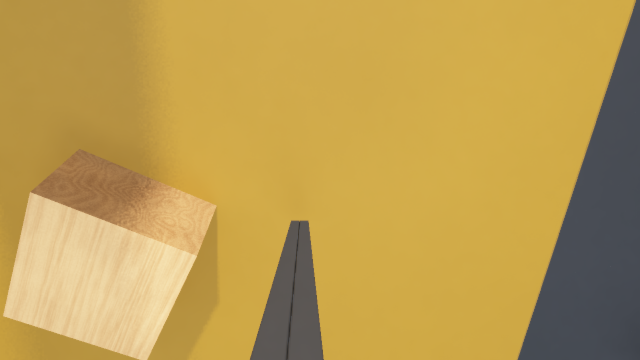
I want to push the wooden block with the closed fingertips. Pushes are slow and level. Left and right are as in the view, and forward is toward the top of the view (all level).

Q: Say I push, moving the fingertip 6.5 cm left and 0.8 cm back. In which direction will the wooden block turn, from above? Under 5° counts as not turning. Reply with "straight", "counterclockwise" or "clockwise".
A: counterclockwise

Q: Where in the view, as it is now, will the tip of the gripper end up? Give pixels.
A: [148, 247]
